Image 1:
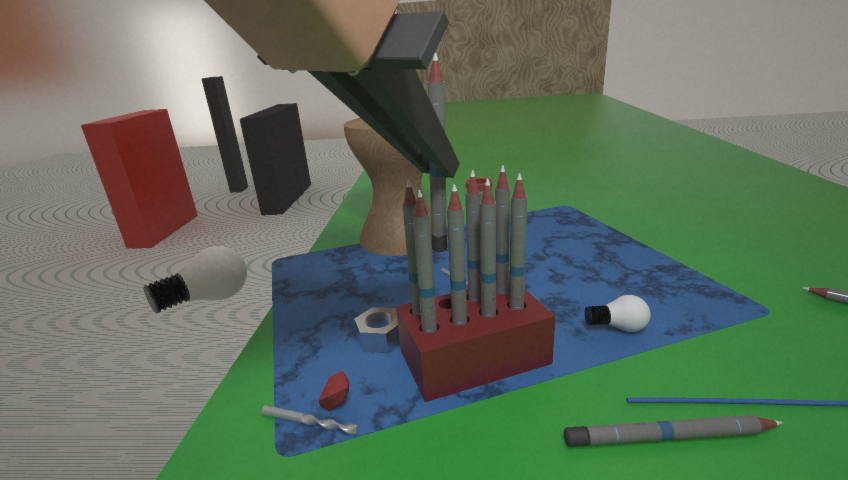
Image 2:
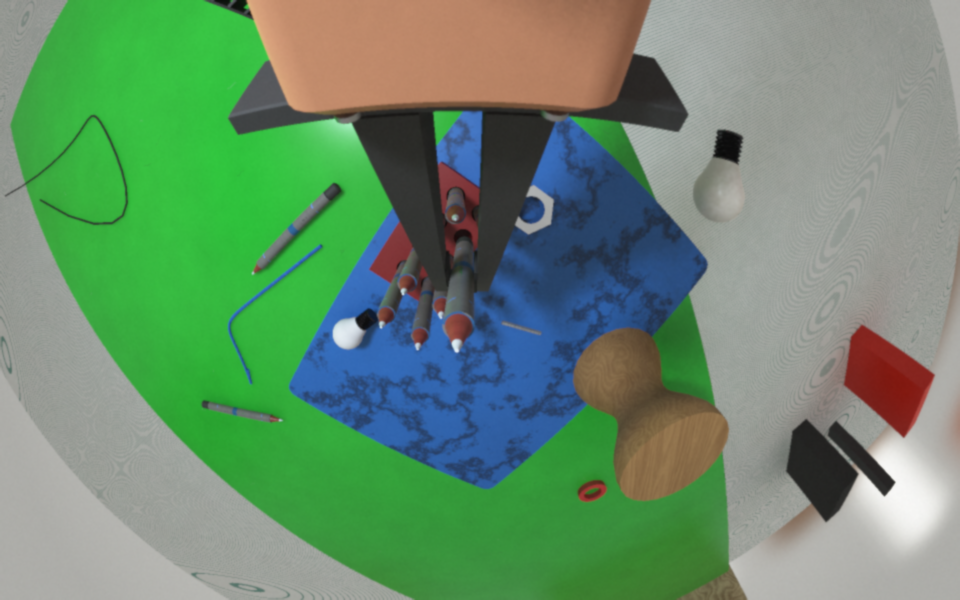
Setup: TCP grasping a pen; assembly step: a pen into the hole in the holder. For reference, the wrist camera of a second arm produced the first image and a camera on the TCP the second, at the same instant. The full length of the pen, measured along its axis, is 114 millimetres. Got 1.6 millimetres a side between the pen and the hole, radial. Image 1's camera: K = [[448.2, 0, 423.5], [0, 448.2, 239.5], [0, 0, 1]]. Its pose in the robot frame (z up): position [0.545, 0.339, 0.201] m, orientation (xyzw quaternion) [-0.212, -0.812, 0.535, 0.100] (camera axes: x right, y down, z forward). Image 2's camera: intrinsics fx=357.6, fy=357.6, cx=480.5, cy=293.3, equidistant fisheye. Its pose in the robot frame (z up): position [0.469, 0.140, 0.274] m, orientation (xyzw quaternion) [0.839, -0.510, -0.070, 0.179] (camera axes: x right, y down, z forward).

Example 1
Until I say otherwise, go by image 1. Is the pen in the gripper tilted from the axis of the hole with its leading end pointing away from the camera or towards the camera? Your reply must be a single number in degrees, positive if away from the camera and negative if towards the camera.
1.4

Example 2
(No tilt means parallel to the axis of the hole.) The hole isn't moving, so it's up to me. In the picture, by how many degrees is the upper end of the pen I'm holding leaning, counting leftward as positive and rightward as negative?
-1.9°

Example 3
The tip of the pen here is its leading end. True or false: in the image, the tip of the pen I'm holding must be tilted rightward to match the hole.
True

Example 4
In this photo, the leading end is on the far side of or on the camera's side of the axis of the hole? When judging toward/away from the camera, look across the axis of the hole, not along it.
Camera's side

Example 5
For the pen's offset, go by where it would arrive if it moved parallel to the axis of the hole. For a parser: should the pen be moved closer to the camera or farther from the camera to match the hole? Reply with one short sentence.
It should be moved farther from the camera.
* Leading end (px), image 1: [439, 249]
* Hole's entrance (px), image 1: [447, 303]
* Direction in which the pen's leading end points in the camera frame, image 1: [0.03, 0.90, 0.43]
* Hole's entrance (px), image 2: [463, 237]
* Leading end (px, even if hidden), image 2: [464, 244]
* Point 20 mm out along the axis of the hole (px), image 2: [463, 245]
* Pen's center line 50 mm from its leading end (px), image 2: [462, 272]
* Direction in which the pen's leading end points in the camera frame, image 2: [-0.02, -0.37, 0.93]
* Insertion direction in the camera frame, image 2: [-0.07, -0.37, 0.93]
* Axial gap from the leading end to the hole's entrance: 43 mm
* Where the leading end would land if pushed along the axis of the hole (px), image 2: [463, 229]
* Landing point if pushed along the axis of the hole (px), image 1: [442, 307]

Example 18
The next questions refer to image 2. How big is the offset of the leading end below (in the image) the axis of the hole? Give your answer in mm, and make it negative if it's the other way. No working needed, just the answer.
-6

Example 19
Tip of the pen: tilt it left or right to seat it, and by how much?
Left by 2.4°

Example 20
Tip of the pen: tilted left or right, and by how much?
Right by 2.4°
